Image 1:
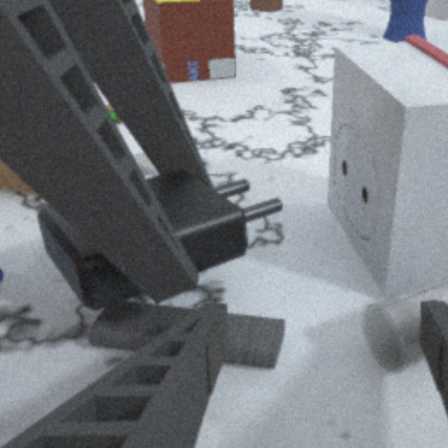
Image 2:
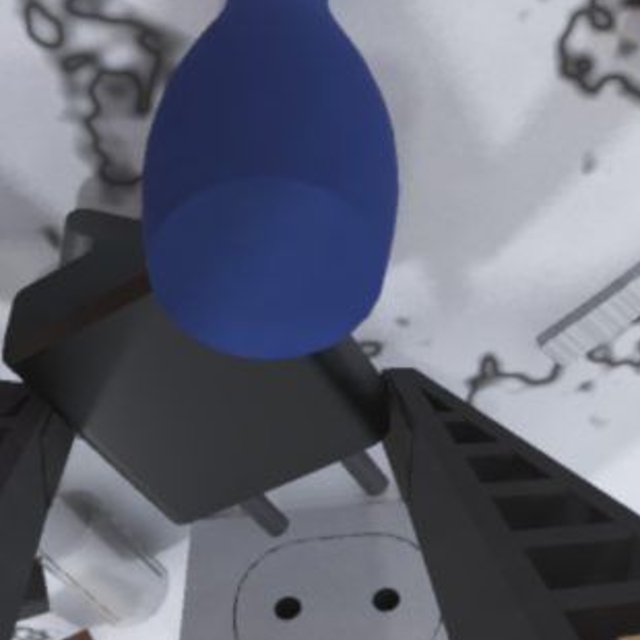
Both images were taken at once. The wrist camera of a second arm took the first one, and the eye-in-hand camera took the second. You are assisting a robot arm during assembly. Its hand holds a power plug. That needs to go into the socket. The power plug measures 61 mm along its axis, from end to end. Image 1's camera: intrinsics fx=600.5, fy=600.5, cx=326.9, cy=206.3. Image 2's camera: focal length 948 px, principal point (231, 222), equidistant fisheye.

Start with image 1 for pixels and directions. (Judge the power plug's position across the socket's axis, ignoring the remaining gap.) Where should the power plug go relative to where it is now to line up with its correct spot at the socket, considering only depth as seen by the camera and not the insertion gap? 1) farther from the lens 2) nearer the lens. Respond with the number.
2
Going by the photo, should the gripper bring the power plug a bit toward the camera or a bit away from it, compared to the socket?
A bit toward the camera, 3 mm.
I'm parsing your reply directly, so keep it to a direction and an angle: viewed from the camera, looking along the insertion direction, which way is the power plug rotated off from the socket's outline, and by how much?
counterclockwise 6°
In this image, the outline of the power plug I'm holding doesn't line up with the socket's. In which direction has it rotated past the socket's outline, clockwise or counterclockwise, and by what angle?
Counterclockwise, 6°.
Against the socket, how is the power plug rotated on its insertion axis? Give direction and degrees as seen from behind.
Anticlockwise 6°
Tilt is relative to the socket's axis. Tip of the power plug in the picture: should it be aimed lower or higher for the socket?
lower
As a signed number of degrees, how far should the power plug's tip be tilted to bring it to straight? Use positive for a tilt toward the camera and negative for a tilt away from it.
+17°
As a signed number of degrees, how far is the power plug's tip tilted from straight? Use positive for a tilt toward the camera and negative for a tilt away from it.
-17°
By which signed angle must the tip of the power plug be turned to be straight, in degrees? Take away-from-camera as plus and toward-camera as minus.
-17°
